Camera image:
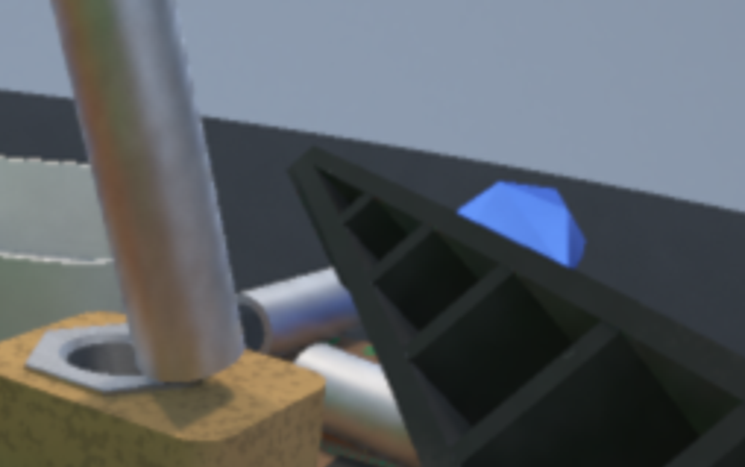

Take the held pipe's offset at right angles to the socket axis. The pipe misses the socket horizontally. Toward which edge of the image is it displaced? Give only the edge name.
right
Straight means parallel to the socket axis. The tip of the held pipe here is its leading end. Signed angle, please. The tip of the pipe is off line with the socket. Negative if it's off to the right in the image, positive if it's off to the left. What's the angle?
-14°
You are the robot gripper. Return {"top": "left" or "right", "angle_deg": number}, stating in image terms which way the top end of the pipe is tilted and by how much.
{"top": "left", "angle_deg": 14}
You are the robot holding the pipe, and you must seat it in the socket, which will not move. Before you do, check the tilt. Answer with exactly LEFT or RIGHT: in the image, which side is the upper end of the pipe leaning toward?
LEFT
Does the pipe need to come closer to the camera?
No.
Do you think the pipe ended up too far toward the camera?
Yes
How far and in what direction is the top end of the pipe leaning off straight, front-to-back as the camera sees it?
8° toward the camera
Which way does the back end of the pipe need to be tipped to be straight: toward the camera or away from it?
The back end needs to be tipped away from the camera.
